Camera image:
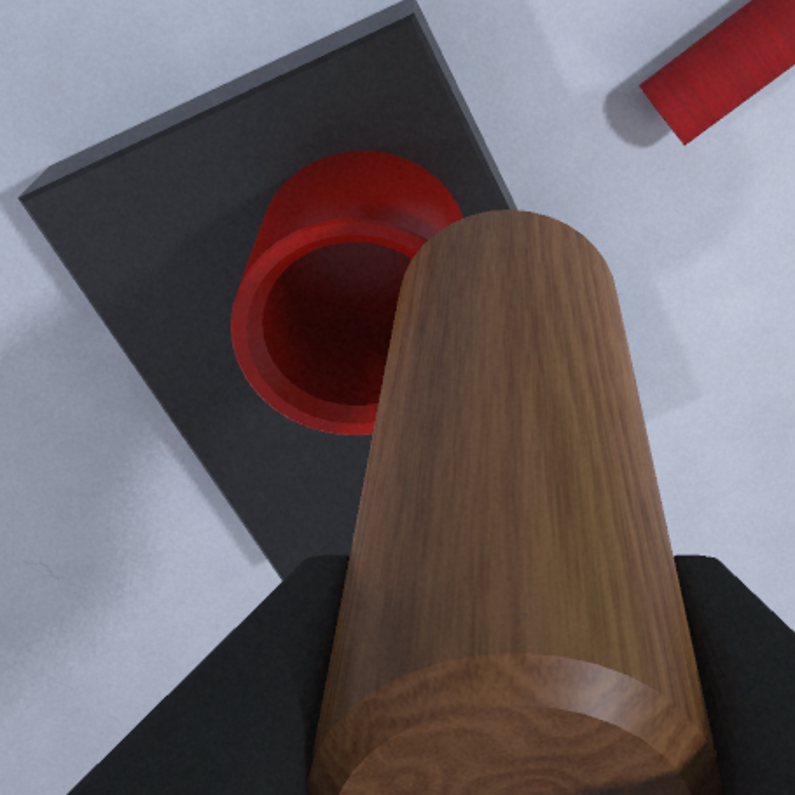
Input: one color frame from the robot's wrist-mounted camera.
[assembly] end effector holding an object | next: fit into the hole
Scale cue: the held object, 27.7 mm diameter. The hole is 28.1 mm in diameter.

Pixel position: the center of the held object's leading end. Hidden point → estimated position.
[508, 300]

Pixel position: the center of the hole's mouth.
[355, 332]

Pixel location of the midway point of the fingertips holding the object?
[511, 574]

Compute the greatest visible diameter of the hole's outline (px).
188 px

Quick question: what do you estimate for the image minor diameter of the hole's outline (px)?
164 px

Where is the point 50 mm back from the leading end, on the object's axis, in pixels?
[512, 611]

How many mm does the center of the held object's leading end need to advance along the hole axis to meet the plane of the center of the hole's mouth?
19.5 mm

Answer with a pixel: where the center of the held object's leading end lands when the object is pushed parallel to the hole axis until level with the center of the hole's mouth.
[496, 238]

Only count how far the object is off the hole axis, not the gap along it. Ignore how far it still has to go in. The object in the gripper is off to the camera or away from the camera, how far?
To the camera, 14.7 mm.

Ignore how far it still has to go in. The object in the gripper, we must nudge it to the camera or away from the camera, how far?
Away from the camera, 14.7 mm.

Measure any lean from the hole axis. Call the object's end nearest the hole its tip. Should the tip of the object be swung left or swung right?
It should be swung left.

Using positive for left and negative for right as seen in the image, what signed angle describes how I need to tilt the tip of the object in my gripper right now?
5°

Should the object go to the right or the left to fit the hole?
It should go to the left.

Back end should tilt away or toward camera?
toward

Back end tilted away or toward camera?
away

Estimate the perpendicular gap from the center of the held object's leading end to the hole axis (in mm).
25.8 mm
